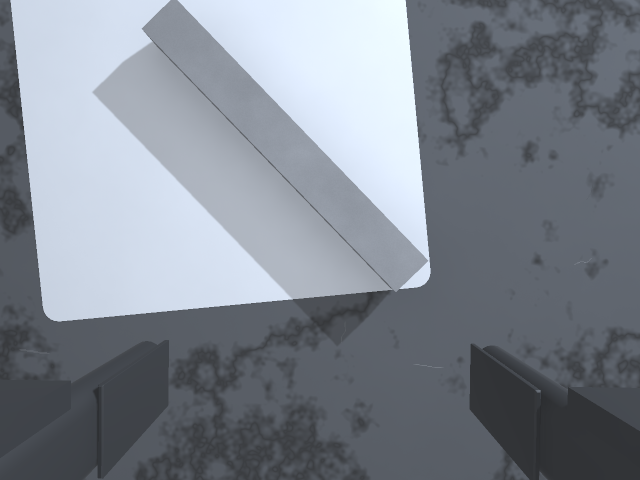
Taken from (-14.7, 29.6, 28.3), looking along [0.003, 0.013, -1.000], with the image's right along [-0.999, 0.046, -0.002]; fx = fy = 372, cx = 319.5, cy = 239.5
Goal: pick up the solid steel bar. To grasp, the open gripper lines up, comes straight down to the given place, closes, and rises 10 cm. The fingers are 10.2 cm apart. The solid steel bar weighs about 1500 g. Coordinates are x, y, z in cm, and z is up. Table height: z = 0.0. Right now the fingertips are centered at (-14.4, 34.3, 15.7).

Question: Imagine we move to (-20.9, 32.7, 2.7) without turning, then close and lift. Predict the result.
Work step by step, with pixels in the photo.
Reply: Open fingertips: (339, 273) and (487, 275)
Their height above the table: 2.7 cm
Way in: clear.
Between the pads: nothing. They close 0.3 cm short of it.
Answer: The fingers miss it, and close on air.
